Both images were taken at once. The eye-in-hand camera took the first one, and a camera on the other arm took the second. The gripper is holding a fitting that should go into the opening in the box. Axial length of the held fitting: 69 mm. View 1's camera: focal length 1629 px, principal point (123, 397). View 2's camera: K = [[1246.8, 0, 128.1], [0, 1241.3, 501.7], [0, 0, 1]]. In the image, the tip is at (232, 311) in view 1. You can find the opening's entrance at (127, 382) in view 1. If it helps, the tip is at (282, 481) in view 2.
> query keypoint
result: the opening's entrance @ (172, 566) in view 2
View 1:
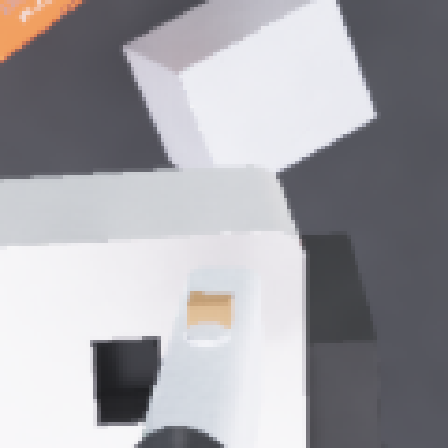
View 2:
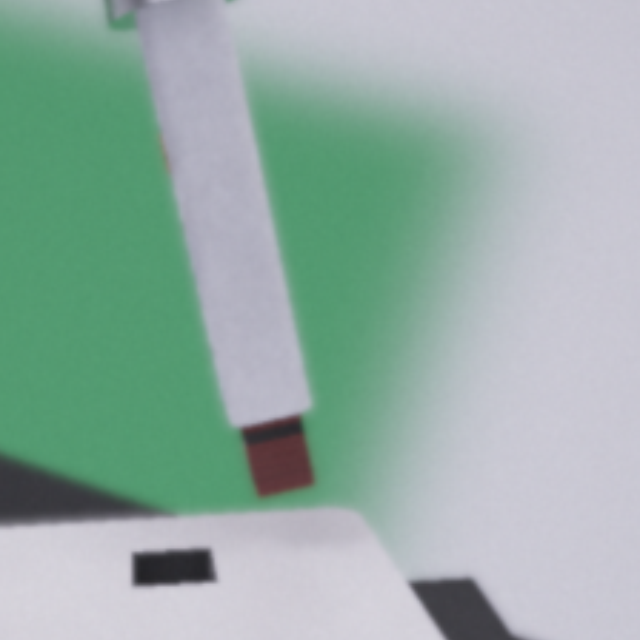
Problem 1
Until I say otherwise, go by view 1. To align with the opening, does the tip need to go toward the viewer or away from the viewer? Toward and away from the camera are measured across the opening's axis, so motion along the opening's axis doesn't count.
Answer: Away
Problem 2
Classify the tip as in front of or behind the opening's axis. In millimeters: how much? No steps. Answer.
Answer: 6.5 mm in front
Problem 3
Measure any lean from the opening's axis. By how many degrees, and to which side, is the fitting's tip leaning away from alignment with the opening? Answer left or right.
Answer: 10 degrees, right
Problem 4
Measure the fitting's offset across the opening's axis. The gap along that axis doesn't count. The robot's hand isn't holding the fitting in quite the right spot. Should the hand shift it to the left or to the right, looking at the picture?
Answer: It should shift it to the left.
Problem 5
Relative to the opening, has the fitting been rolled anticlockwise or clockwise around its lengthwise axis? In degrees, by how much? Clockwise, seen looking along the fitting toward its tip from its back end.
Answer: 1° clockwise
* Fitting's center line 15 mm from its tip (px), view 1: (212, 400)
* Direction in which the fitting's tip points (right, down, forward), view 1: [0.15, -0.45, 0.88]
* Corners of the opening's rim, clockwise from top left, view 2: (134, 552), (207, 548), (214, 581), (134, 586)
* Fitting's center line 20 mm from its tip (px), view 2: (220, 203)
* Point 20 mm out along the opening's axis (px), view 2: (155, 264)
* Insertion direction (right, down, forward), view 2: [0.06, 0.96, 0.26]
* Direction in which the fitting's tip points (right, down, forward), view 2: [0.24, 0.94, 0.25]
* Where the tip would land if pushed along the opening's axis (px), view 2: (284, 528)
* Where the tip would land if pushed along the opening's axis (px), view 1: (228, 293)
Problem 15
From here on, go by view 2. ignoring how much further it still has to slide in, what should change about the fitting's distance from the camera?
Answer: make it closer
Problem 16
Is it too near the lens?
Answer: No
